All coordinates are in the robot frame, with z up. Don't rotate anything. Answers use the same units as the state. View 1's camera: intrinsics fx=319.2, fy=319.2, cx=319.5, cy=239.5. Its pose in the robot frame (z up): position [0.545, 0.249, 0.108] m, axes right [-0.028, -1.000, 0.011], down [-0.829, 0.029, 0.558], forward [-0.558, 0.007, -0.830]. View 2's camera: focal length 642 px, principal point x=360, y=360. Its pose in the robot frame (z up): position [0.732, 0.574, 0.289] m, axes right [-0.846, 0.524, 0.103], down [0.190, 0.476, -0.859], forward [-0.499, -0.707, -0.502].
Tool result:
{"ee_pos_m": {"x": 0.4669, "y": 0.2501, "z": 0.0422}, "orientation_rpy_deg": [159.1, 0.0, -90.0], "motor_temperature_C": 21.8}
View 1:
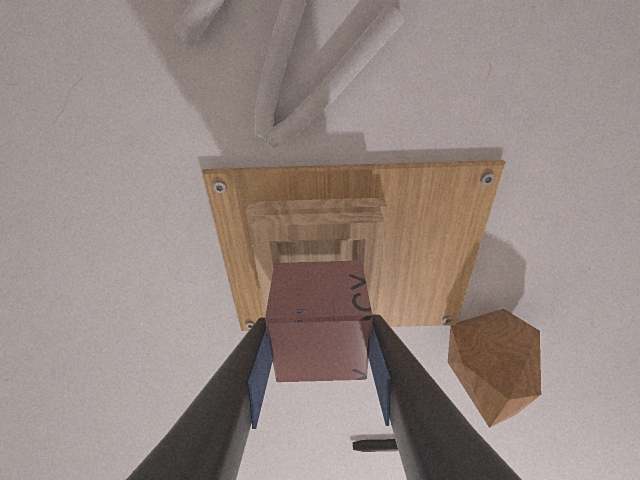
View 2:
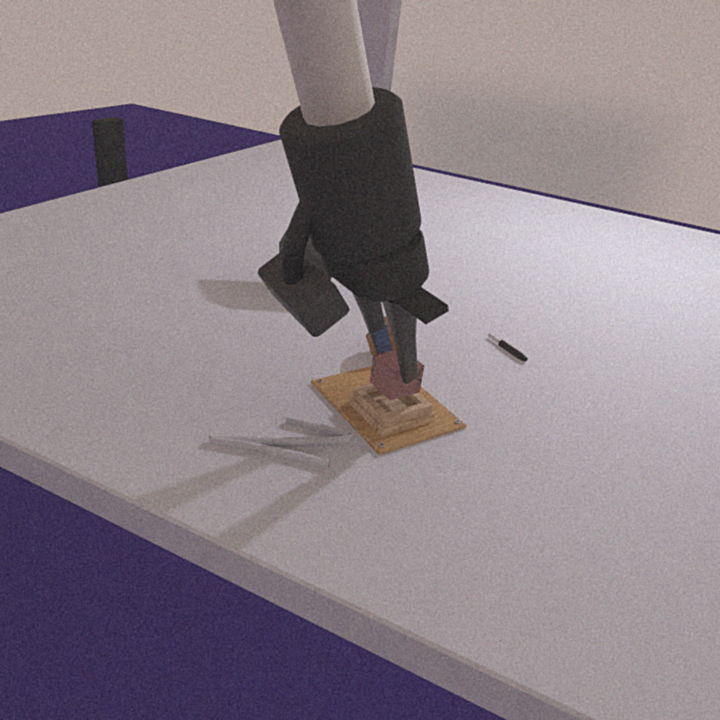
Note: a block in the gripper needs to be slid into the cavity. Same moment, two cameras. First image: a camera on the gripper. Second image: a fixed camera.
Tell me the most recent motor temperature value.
21.8 C
